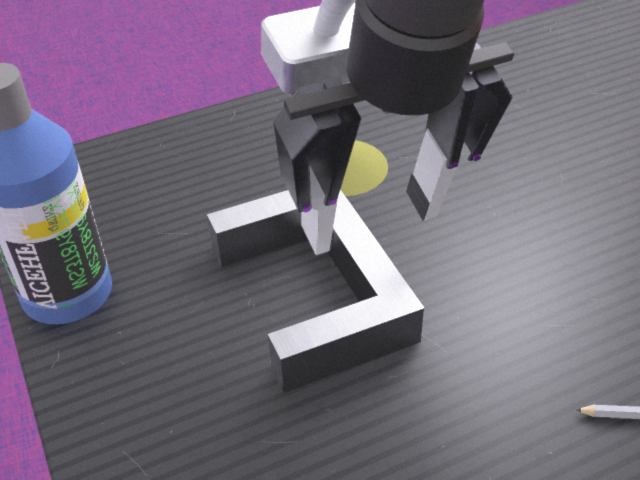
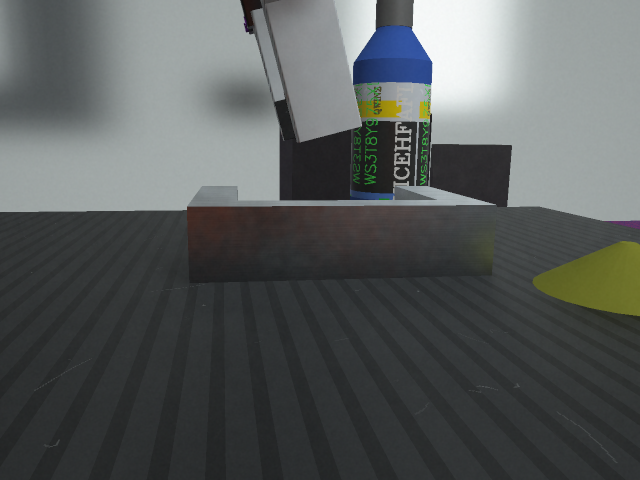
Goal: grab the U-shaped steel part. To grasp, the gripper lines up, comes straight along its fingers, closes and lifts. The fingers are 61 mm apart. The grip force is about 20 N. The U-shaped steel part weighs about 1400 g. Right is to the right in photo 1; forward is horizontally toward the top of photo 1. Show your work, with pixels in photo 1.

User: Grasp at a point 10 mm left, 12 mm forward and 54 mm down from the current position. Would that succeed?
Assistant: Open fingertips: (310, 281) and (393, 254)
Their height above the table: 8 mm
Way in: clear.
The fingers overlap it by 28 mm from their tips.
Width at the pads: 20 mm
Once gripped, the pads press on it head-on.
Weight: about 1400 g
Center of mass: (326, 270)
The pads can hold that.
Answer: Yes
